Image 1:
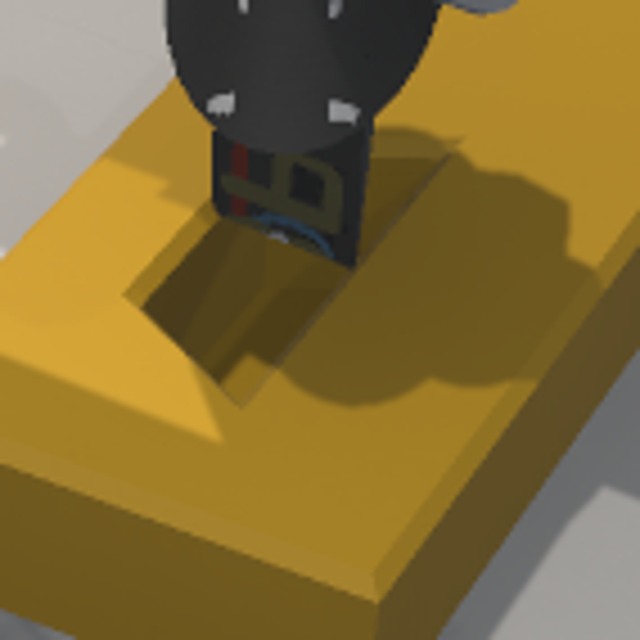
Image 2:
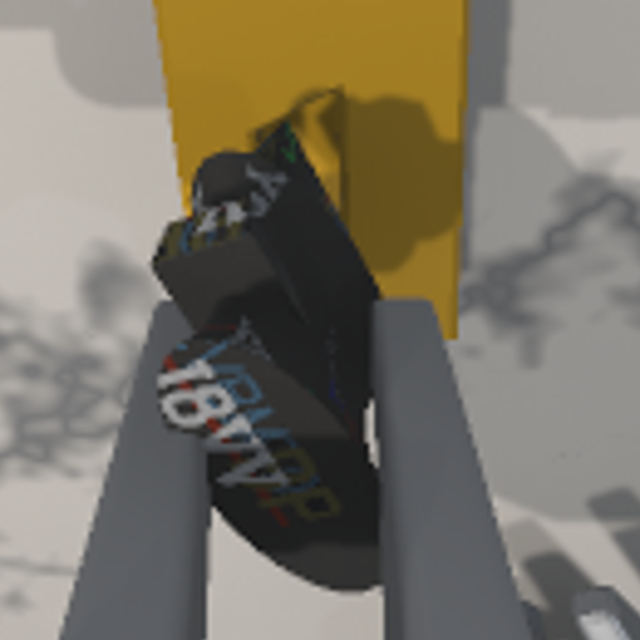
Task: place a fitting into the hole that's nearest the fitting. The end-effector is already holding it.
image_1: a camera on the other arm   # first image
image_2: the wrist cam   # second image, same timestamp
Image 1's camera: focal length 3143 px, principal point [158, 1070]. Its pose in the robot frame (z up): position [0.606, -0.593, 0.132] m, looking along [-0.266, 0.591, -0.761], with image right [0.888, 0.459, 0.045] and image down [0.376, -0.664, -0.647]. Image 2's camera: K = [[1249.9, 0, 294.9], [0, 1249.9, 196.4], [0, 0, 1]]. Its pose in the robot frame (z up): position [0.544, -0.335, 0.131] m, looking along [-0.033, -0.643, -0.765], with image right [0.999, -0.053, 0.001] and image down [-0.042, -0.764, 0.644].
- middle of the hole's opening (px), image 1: [277, 239]
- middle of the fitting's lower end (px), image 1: [299, 137]
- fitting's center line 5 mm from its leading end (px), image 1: [302, 66]
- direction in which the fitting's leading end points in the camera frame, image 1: [-0.01, 0.67, 0.75]
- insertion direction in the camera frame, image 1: [-0.05, 0.65, 0.76]
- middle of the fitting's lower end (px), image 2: [301, 218]
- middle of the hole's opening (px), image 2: [301, 197]
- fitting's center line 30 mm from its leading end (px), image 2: [288, 415]
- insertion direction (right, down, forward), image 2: [0.00, -0.64, 0.76]
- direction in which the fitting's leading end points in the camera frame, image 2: [0.04, -0.64, 0.76]
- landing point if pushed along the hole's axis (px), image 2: [300, 184]
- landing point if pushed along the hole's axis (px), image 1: [292, 223]
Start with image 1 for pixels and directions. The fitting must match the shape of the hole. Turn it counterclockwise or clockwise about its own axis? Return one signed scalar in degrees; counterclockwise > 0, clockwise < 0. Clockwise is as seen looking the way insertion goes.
-21
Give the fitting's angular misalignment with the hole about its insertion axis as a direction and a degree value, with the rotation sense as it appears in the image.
anticlockwise 21 deg
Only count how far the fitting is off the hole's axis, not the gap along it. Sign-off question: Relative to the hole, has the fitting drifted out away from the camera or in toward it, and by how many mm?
Out away from the camera, 2 mm
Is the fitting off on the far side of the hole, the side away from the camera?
Yes
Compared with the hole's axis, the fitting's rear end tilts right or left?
left
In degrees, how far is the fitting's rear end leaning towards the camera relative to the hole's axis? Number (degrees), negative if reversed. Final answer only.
-1
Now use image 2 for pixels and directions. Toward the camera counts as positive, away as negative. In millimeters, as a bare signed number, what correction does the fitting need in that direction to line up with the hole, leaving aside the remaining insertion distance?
-2
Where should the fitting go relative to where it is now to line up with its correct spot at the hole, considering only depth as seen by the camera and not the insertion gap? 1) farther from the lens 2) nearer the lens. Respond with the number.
1
